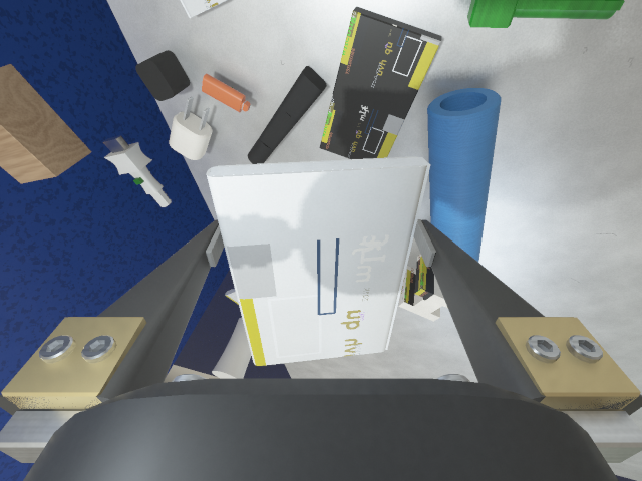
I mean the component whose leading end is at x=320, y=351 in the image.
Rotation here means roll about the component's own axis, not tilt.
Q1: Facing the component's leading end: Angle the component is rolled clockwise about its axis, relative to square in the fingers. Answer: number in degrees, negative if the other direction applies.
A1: 7
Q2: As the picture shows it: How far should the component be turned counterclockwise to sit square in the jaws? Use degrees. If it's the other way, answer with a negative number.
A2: -7
